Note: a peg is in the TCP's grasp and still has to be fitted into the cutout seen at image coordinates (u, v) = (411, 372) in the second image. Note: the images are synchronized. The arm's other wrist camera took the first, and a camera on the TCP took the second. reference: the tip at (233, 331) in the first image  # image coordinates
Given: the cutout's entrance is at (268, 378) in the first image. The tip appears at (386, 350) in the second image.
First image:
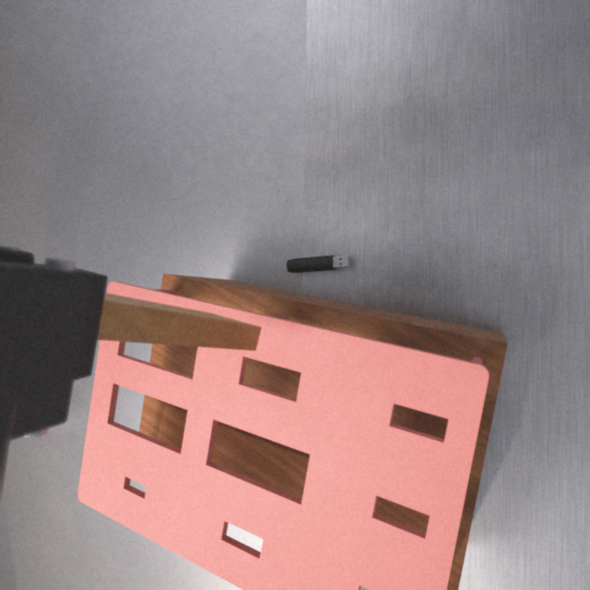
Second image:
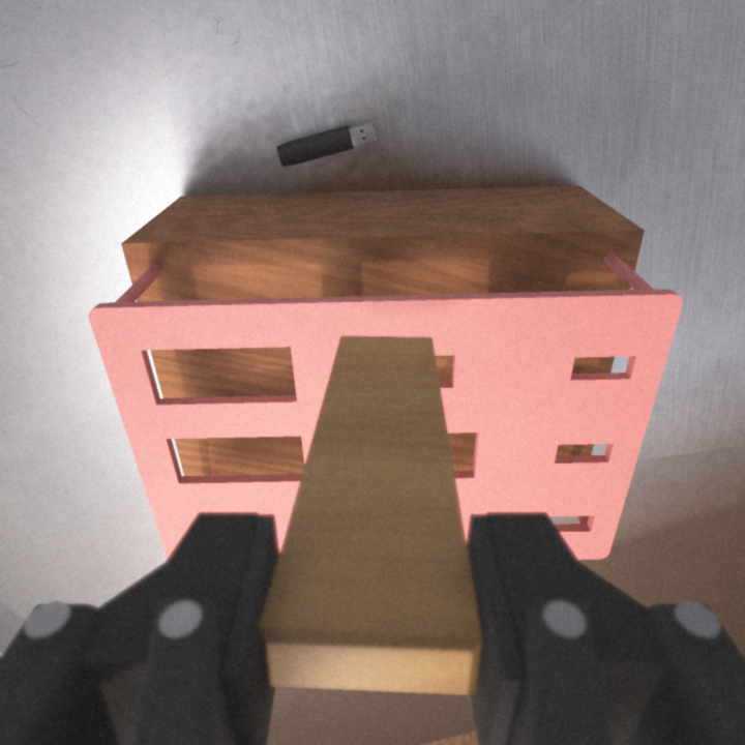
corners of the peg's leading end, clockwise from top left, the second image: (345, 337), (427, 339), (426, 362), (345, 361)
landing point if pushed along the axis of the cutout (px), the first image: (259, 328)
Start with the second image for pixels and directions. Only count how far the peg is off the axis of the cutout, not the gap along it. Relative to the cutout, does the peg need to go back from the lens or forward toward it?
Back from the lens, 23.1 mm.
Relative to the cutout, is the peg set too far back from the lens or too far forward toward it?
Too far forward toward the lens, 23.1 mm.
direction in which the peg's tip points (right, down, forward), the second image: [0.04, -0.41, 0.91]
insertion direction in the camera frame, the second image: [0.00, -0.52, 0.85]
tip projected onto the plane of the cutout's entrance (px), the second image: (384, 318)
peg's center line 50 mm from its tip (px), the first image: (150, 319)
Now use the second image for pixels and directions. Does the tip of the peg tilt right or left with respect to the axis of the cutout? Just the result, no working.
right
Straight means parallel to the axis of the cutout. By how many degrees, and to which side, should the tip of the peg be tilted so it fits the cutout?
2° to the left
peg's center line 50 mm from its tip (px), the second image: (381, 431)
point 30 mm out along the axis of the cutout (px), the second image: (416, 420)
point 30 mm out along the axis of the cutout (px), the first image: (234, 390)
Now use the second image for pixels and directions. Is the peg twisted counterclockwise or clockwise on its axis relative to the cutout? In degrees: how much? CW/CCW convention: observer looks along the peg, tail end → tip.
clockwise, 1°
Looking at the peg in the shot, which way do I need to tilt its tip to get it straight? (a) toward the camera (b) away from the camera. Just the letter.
a
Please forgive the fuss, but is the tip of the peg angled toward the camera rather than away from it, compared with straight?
No
